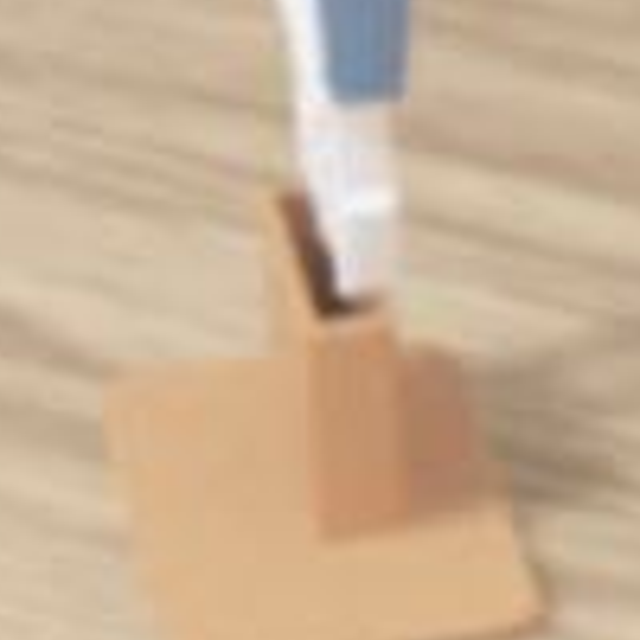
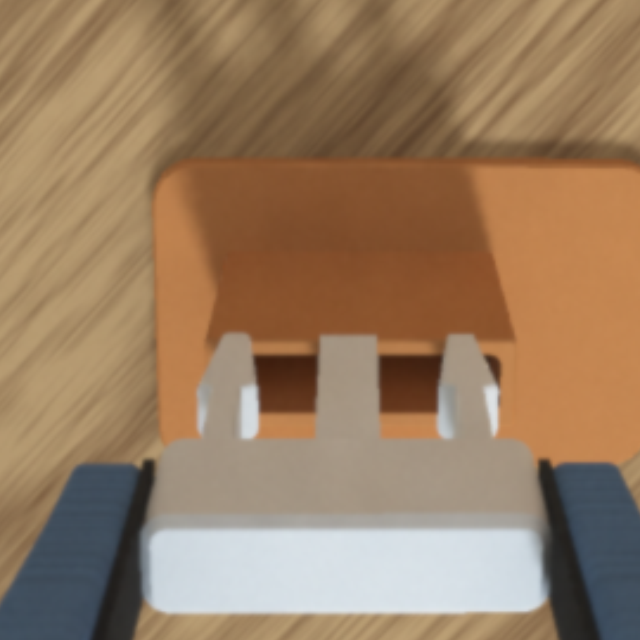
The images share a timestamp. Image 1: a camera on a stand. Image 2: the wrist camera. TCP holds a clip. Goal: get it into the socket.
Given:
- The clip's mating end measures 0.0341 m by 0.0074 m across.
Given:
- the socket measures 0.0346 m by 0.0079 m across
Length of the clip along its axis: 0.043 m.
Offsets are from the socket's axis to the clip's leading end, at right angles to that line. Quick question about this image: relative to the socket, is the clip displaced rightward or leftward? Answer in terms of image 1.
It's displaced rightward.

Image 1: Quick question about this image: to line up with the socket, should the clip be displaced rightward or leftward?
It should be displaced leftward.

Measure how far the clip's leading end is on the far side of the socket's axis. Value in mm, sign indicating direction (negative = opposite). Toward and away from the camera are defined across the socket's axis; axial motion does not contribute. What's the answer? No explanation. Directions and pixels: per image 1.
2.0

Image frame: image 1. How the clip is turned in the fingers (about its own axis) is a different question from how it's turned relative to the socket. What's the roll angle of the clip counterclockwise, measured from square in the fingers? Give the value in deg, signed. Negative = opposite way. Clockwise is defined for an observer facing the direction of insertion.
0.0

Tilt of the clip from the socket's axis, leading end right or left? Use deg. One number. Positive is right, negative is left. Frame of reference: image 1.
0.9
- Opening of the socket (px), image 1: [325, 254]
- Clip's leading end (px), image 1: [353, 232]
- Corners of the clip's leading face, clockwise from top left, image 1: [306, 180], [362, 172], [402, 286], [343, 294]
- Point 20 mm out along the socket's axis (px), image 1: [315, 113]
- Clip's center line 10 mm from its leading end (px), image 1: [347, 162]
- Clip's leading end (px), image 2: [348, 361]
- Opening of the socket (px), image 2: [360, 384]
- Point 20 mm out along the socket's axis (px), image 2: [362, 465]
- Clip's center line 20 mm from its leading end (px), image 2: [347, 443]
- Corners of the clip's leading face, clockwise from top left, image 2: [221, 333], [474, 333], [473, 389], [223, 389]
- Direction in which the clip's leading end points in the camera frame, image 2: [-0.02, -0.25, 0.97]
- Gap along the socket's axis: 1.8 mm
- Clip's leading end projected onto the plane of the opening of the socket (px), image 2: [348, 355]
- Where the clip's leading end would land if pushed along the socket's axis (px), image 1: [354, 244]
